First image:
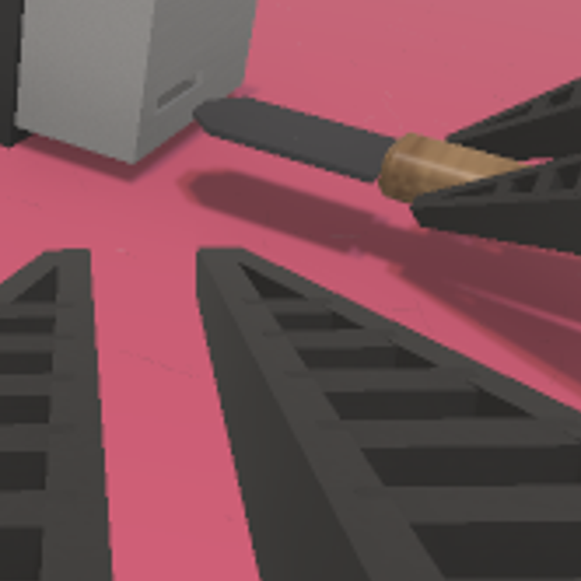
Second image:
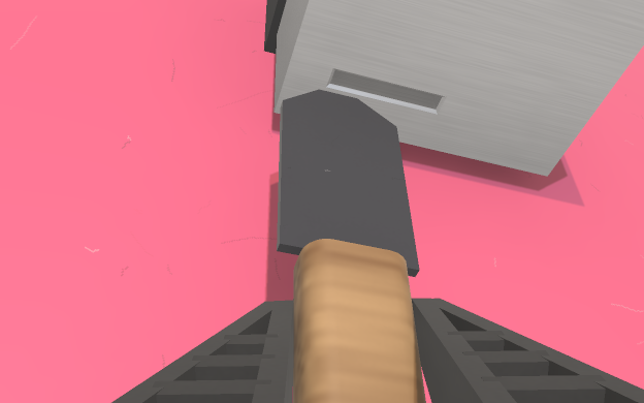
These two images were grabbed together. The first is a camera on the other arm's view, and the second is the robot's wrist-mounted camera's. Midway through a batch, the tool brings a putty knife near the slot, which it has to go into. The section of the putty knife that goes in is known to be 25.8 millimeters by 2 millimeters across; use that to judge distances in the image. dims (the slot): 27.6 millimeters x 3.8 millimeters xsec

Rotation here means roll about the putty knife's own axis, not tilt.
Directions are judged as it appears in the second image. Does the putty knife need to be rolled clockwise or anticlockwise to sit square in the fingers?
Anticlockwise
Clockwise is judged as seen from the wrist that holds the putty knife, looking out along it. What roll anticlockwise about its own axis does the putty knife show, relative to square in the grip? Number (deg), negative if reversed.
-17
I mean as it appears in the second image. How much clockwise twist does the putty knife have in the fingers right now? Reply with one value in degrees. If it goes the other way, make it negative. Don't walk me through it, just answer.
17
